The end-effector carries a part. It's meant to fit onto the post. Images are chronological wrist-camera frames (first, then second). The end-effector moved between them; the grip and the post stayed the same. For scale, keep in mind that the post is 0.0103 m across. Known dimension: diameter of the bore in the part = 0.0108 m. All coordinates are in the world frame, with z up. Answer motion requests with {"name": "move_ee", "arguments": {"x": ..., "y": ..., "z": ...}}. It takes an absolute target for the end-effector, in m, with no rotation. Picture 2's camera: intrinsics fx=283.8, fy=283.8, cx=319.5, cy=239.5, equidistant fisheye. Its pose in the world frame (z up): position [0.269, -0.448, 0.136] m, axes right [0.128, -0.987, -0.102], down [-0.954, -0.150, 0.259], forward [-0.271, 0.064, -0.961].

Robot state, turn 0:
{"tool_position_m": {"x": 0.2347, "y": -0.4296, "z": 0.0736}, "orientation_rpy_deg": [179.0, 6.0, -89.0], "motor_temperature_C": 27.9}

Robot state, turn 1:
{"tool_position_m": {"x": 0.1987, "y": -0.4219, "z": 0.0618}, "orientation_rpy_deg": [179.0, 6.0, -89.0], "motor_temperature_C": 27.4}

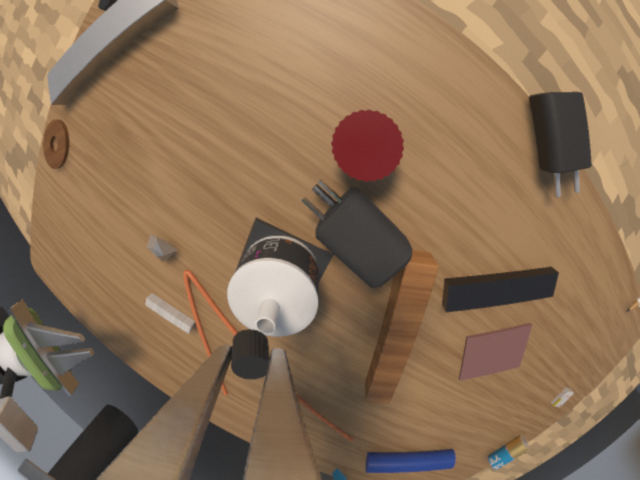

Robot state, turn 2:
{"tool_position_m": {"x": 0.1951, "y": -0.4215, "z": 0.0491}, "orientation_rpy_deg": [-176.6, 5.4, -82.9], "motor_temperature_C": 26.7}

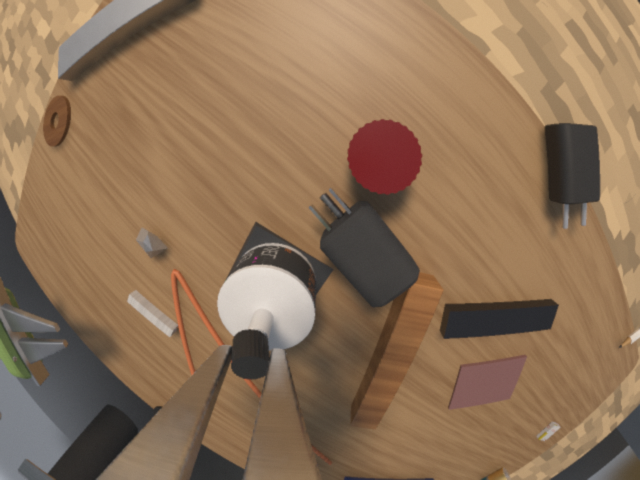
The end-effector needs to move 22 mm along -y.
{"name": "move_ee", "arguments": {"x": 0.1951, "y": -0.4435, "z": 0.0491}}
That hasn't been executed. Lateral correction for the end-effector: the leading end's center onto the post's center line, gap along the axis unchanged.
{"name": "move_ee", "arguments": {"x": 0.1910, "y": -0.4226, "z": 0.0488}}
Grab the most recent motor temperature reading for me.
26.7 C
